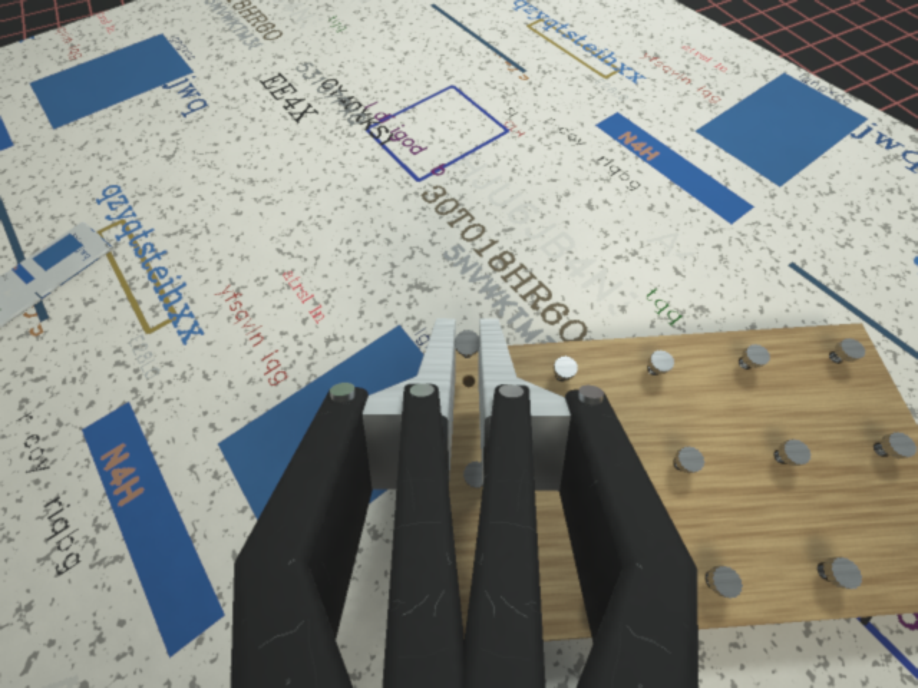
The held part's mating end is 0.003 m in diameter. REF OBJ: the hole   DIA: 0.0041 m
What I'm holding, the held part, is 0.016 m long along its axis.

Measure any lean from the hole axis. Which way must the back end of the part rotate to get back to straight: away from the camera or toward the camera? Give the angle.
Away from the camera, 13°

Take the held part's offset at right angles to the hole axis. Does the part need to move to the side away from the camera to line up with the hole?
No
